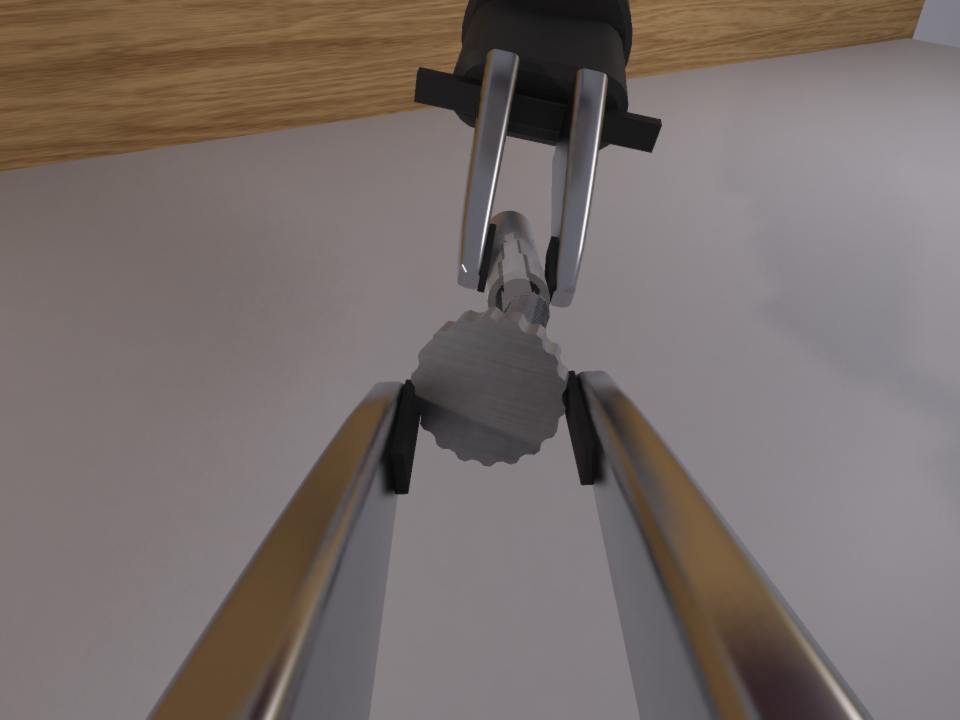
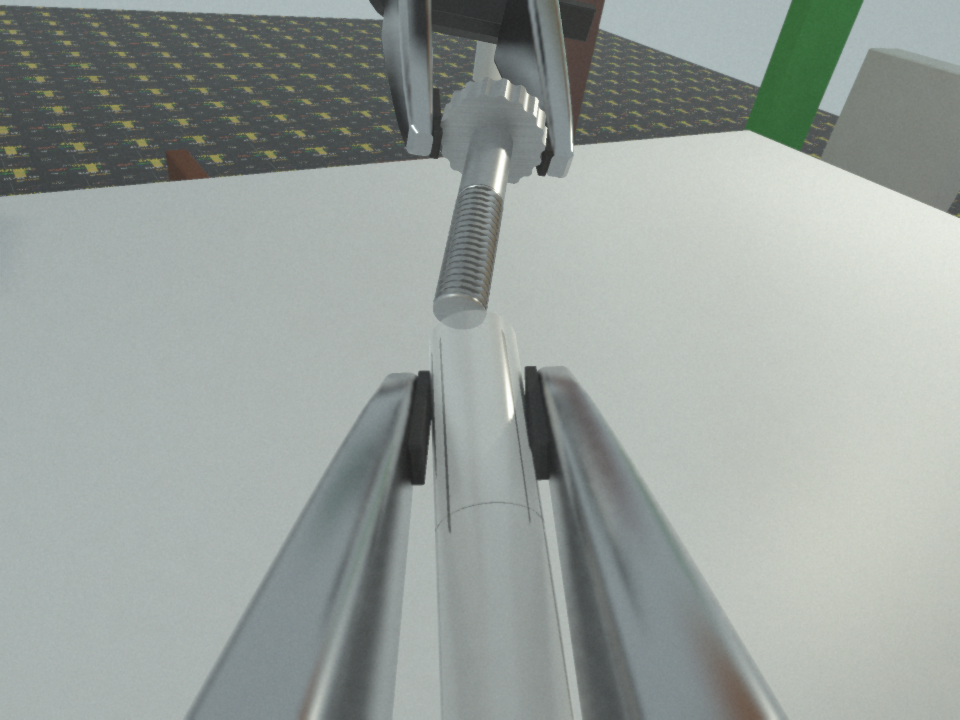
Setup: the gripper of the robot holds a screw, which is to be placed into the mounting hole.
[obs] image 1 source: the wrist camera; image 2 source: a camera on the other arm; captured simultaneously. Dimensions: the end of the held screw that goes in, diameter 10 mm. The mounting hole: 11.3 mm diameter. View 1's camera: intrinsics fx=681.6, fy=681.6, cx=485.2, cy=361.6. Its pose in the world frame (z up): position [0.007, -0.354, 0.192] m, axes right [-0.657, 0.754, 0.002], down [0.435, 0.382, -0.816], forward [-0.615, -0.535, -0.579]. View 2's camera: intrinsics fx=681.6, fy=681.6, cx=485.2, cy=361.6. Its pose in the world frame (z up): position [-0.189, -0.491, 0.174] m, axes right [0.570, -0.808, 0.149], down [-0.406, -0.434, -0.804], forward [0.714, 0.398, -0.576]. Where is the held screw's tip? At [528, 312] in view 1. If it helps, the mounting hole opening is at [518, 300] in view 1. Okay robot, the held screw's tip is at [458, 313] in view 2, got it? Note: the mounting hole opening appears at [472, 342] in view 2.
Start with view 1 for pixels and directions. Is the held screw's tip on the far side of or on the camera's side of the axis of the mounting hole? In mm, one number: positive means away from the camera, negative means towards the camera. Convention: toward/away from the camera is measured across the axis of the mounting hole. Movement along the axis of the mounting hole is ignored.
0.6
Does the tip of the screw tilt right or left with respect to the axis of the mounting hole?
Right
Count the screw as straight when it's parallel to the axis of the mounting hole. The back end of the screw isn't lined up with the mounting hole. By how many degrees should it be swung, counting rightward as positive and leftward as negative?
+9°
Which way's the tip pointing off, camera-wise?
Away from the camera.
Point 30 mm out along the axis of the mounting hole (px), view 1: [526, 352]
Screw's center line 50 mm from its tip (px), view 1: [494, 379]
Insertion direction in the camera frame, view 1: [-0.01, -0.42, 0.91]
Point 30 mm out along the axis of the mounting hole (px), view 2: [462, 237]
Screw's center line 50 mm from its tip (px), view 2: [491, 144]
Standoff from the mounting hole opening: 7.4 mm
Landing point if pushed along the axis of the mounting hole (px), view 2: [461, 342]
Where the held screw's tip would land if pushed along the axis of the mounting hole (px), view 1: [526, 301]
